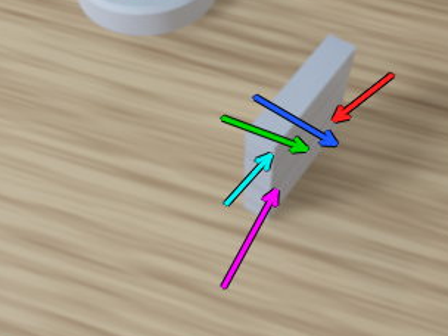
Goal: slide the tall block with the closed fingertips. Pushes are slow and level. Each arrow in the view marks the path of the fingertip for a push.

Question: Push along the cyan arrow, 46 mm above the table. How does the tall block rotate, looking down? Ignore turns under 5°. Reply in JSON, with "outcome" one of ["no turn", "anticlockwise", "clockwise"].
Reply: {"outcome": "no turn"}
